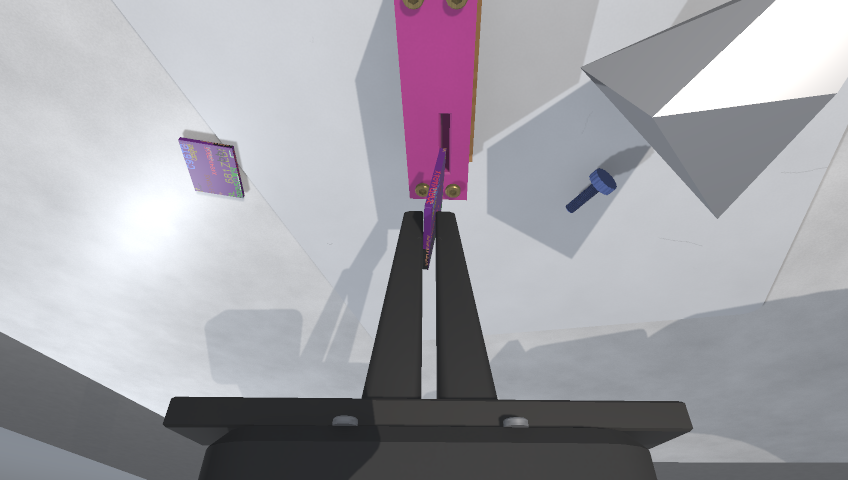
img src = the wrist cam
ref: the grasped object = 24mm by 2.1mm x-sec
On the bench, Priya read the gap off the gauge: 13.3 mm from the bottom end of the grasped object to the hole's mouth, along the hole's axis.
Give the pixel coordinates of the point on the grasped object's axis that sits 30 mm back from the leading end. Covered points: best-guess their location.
[427, 236]

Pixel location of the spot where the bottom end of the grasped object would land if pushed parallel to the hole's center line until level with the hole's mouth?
[442, 154]

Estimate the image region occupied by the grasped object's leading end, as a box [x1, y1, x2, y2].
[436, 147, 446, 207]

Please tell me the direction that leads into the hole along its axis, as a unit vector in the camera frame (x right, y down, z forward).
[0.07, -0.75, 0.66]

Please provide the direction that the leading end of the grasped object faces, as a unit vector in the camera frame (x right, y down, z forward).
[0.15, -0.65, 0.74]

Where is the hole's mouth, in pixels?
[445, 145]

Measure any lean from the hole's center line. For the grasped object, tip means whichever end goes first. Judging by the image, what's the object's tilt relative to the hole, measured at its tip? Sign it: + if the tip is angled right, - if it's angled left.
5°

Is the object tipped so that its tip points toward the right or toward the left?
Its tip points toward the right.

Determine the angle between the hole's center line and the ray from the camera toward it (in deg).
37°

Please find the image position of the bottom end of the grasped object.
[440, 179]

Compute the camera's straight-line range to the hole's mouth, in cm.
15.9 cm

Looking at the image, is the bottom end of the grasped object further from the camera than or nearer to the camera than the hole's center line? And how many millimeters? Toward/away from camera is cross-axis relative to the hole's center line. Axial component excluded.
further, 4.0 mm

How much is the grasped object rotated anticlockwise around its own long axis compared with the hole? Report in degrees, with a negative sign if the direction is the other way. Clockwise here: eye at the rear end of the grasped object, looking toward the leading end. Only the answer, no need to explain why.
-3

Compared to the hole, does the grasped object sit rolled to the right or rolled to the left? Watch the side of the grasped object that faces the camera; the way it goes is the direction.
right

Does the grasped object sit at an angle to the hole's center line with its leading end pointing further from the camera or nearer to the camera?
further

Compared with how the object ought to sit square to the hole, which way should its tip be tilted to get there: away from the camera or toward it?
Toward it

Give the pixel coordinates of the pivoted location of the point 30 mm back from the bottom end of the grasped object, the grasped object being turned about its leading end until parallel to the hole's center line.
[435, 245]
